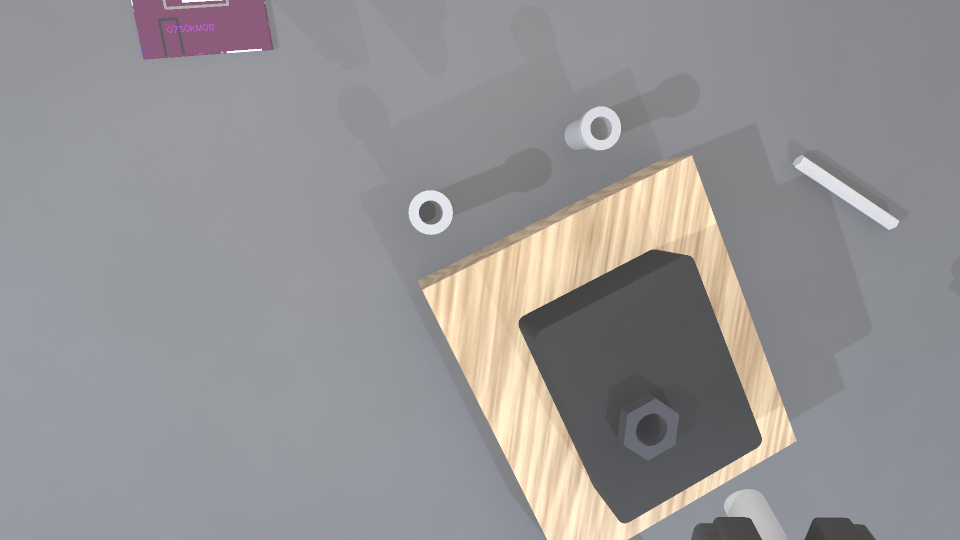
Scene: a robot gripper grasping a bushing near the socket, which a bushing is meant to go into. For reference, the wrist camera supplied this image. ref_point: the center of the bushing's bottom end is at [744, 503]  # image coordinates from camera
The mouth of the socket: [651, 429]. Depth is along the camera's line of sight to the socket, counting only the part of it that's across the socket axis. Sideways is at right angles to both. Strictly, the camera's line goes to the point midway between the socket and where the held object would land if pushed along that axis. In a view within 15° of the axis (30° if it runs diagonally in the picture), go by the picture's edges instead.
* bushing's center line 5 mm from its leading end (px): [753, 521]
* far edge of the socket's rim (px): [662, 439]
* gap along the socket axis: 28 mm
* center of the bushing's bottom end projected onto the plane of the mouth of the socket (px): [678, 448]
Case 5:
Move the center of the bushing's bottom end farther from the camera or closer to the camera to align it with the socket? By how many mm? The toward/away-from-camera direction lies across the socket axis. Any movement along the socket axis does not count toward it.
11 mm closer
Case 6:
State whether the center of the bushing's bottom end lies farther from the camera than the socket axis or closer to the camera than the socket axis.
farther
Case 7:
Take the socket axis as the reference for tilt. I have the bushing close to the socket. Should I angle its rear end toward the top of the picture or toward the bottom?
Top
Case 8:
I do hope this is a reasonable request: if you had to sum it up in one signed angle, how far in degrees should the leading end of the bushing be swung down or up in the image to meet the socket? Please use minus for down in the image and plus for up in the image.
-21°
